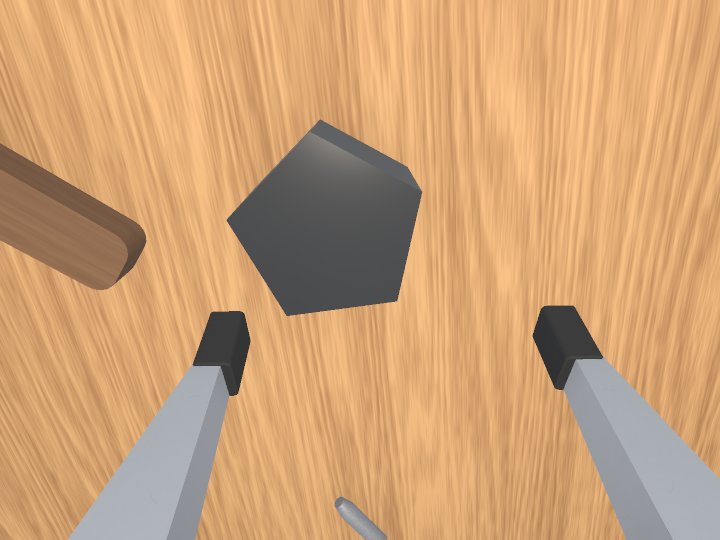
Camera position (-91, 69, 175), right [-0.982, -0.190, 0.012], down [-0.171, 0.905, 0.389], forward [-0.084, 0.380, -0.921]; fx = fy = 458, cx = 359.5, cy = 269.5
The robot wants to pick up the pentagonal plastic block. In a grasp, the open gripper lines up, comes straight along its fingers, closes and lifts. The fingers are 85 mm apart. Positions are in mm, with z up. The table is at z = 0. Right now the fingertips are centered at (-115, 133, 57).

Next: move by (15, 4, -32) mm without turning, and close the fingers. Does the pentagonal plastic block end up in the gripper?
Yes

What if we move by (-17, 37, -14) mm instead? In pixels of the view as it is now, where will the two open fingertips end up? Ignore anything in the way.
(294, 403) and (532, 398)

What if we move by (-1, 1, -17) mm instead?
(262, 302) and (518, 297)

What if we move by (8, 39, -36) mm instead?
(238, 361) and (451, 357)

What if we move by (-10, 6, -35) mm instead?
(293, 296) and (521, 292)
